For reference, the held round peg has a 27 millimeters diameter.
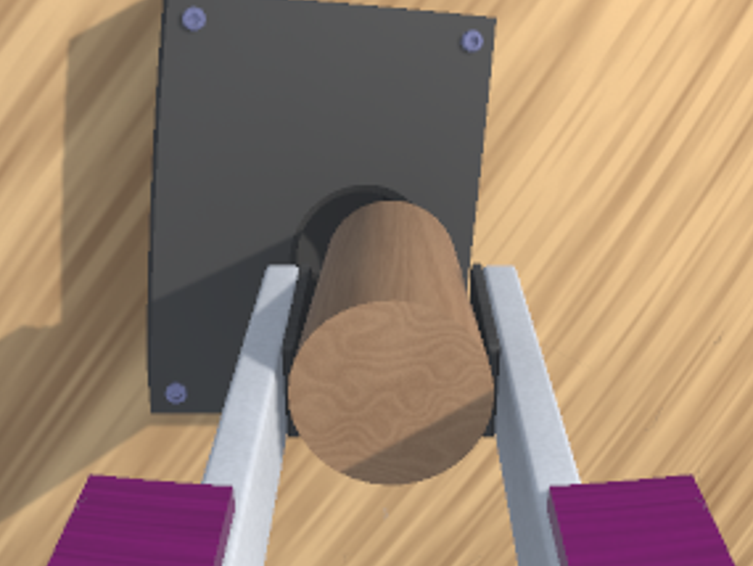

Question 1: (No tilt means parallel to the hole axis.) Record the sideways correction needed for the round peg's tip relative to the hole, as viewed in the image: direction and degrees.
Left, 17°

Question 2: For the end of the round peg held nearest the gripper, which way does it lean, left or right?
left

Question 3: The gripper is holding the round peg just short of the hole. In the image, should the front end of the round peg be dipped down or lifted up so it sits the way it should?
up

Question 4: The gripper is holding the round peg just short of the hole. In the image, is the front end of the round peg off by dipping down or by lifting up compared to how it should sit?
down

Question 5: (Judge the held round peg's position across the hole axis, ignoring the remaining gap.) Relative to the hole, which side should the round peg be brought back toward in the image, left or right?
Left

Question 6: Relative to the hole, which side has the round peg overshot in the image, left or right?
Right
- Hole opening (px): (361,255)
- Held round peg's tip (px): (391,263)
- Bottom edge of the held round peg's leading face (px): (391,324)
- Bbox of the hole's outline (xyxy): [299, 194, 421, 313]
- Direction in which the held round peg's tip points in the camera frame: [0.00, -0.03, 1.00]
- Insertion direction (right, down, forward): [-0.29, -0.10, 0.95]
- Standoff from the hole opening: 0.0078 m
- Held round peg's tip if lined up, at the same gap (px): (371,266)
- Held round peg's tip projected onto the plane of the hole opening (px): (380,252)
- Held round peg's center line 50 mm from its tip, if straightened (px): (484,360)
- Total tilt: 18 degrees
